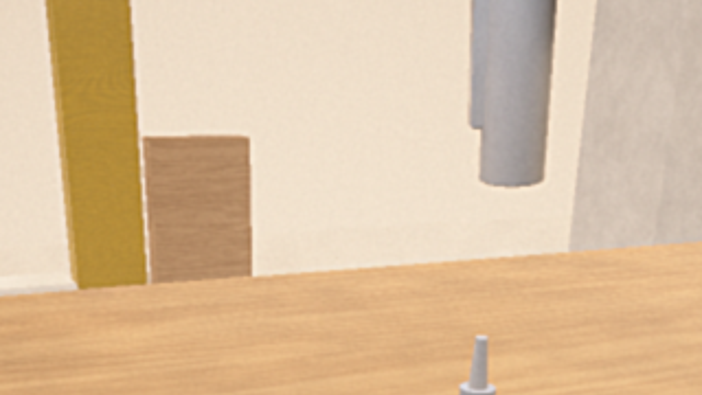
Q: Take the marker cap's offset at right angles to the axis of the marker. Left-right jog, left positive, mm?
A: 3.0 mm

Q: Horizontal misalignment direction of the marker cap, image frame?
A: right

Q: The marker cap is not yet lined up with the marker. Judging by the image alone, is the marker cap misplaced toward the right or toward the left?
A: Toward the right

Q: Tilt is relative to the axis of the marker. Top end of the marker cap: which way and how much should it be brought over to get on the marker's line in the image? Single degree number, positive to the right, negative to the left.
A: 2°

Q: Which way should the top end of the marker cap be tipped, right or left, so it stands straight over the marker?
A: It should be tipped right.

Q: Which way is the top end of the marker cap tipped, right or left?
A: It's tipped left.

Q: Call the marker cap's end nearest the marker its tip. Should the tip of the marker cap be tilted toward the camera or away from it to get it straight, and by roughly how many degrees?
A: Toward the camera, 6°

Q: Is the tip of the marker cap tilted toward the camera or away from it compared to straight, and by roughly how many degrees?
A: Away from the camera, 6°

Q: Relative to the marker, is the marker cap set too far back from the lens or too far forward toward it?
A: Too far back from the lens, 6.7 mm.

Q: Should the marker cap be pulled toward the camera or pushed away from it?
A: pulled
